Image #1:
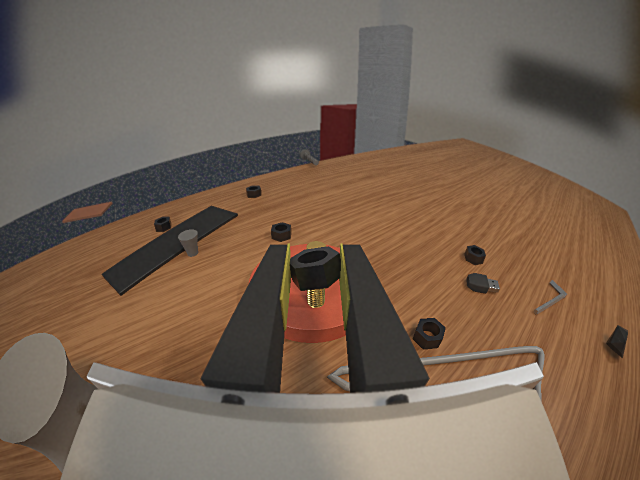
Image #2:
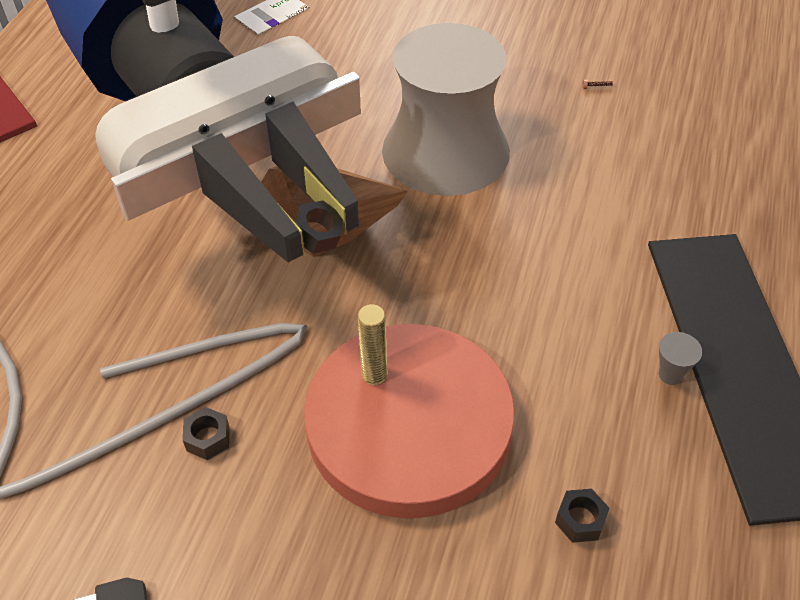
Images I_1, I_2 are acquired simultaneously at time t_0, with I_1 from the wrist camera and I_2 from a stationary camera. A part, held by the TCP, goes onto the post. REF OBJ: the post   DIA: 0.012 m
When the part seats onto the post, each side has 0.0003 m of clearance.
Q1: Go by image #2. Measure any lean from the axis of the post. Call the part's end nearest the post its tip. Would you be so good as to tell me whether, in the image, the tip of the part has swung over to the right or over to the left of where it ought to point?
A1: It has swung 18° over to the left.

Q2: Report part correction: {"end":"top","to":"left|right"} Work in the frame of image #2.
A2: {"end":"top","to":"left"}

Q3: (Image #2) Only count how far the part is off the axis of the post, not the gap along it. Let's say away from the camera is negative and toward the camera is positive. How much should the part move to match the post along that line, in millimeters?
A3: +37.0 mm

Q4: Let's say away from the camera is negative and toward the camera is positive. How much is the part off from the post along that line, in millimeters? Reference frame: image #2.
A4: -37.0 mm

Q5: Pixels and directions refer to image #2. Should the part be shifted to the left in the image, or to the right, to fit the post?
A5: It should be shifted to the right.

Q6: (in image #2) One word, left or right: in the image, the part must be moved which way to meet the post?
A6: right

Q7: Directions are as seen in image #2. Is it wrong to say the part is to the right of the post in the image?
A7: Yes

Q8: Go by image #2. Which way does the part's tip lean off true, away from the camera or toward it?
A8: Away

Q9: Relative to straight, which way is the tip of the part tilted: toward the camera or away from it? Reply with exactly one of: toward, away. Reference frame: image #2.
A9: away

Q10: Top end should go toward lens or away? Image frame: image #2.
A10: away
